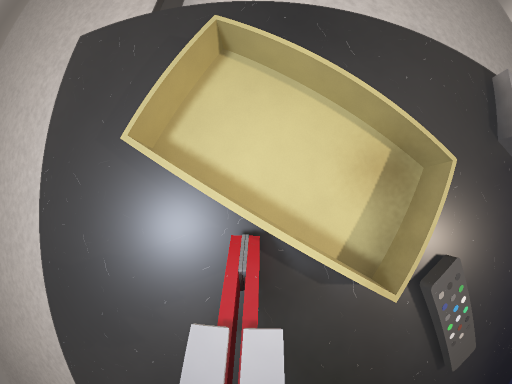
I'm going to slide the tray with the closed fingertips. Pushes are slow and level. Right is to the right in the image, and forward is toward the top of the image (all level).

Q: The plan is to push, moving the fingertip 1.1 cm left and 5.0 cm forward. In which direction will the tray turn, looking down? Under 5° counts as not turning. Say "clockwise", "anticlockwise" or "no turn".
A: clockwise
